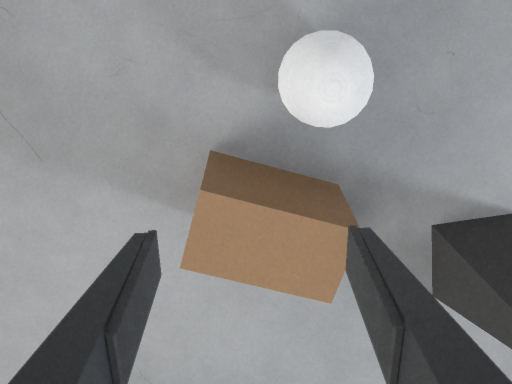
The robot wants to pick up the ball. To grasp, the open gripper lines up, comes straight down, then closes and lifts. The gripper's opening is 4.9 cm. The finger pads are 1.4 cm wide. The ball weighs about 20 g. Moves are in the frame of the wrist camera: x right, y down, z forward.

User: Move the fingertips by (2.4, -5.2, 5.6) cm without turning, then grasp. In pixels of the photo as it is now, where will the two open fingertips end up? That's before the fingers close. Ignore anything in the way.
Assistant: (253, 97) and (380, 95)

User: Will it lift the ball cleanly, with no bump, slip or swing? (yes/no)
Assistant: no

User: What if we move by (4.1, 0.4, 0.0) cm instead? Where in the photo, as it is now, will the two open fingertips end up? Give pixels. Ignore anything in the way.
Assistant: (314, 269) and (500, 265)

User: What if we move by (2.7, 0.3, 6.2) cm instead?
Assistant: (259, 240) and (383, 238)
